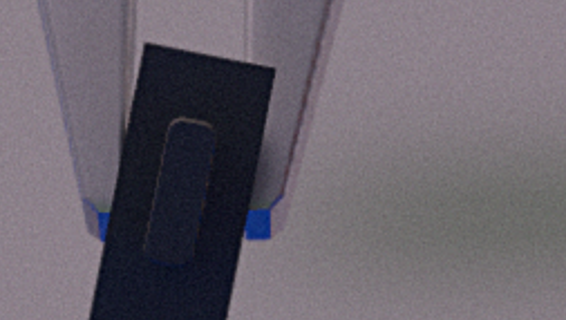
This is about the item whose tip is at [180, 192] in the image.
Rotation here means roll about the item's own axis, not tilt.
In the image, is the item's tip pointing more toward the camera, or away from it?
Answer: Toward
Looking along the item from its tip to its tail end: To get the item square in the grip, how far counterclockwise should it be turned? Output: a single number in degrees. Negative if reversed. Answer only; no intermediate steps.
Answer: +12
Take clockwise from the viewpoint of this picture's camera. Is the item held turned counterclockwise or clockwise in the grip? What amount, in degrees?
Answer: 12 degrees clockwise
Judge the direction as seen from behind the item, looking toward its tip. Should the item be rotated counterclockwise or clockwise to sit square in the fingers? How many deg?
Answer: 12 degrees clockwise
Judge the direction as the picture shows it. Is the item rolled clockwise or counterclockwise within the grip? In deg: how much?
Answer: 12 degrees clockwise
